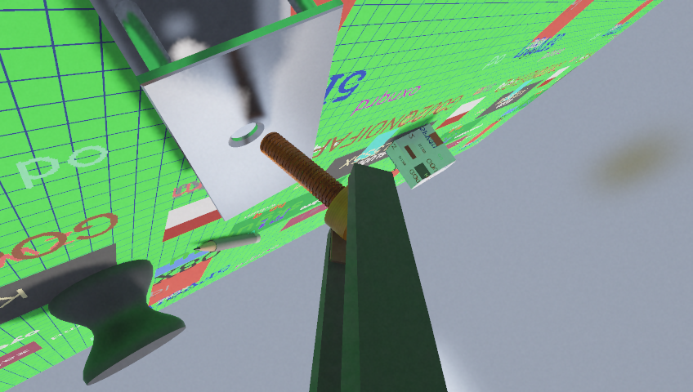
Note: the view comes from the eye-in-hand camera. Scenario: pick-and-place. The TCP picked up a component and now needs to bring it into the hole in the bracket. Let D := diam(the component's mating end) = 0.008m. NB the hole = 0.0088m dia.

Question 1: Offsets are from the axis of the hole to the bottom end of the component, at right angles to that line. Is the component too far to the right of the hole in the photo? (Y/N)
Y
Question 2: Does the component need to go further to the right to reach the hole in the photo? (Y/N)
N
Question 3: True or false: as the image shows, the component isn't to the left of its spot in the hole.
True
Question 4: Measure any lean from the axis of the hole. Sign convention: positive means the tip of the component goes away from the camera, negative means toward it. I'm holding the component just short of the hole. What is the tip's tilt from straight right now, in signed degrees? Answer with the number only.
15.1
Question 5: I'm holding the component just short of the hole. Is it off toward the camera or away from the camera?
It's off away from the camera.
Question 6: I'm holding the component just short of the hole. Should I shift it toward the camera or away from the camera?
I should shift it toward the camera.
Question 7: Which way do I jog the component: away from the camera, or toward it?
toward
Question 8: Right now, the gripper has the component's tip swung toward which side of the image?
Left
